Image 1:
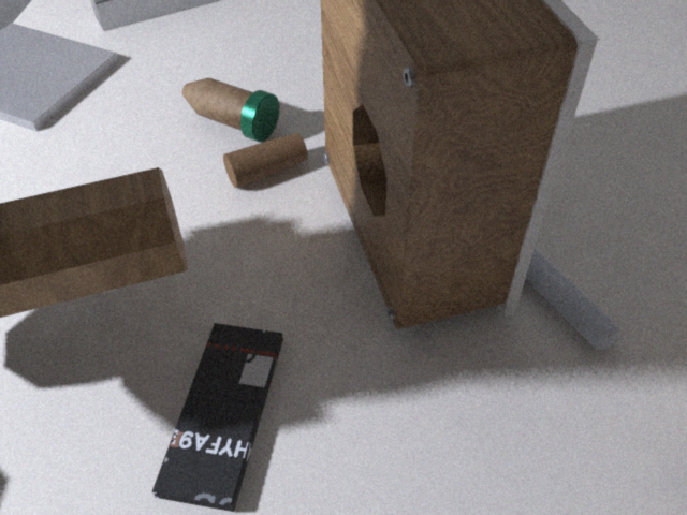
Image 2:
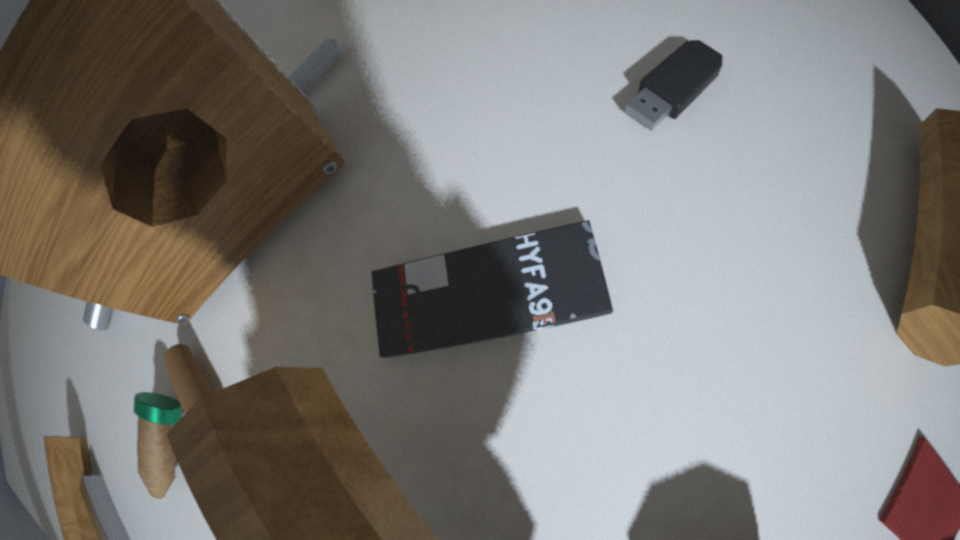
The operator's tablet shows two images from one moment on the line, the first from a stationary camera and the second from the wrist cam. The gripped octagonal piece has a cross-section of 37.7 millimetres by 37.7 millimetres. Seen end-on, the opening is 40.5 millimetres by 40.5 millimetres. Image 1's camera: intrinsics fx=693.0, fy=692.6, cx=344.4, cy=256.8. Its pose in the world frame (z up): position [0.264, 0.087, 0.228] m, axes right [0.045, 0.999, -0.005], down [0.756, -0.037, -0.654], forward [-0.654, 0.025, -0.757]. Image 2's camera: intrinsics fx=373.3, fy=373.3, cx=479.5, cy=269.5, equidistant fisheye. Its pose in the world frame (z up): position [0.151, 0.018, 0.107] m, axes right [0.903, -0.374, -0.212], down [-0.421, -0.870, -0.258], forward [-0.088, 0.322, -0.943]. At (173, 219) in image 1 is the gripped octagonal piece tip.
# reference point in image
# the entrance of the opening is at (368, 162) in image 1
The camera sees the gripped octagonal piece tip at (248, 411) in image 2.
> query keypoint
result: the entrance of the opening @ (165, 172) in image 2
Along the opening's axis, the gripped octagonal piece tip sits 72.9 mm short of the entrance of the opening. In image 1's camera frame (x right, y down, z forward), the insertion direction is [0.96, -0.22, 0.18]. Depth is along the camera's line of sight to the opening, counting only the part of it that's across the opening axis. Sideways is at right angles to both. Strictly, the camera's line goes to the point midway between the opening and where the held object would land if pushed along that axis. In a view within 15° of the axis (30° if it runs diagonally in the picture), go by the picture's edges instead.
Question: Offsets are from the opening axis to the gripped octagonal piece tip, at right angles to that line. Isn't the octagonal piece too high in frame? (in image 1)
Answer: No
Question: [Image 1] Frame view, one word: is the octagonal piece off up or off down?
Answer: down
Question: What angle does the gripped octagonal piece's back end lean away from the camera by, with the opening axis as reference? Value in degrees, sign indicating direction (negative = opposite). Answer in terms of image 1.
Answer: 1.4
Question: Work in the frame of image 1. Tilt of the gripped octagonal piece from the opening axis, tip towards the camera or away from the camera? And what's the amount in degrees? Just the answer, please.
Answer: 1.4 degrees towards
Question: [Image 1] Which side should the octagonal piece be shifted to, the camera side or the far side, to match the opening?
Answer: The camera side, 10.7 mm.
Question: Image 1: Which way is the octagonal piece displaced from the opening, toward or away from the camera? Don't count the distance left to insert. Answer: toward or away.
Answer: away
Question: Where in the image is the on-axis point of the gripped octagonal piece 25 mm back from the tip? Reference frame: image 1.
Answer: (104, 236)
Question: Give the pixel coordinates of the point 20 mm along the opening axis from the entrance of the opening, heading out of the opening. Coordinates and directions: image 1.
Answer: (315, 172)
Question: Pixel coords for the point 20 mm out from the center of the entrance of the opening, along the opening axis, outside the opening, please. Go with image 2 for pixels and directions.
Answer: (169, 217)
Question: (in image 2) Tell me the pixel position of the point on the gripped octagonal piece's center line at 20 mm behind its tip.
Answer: (292, 492)
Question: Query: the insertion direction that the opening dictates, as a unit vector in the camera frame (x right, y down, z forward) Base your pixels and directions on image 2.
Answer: [-0.58, -0.75, 0.33]
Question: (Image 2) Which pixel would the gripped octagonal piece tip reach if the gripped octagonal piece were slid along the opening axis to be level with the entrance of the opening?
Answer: (187, 196)
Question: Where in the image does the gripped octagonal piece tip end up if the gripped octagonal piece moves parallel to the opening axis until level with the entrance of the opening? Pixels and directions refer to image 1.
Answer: (365, 180)
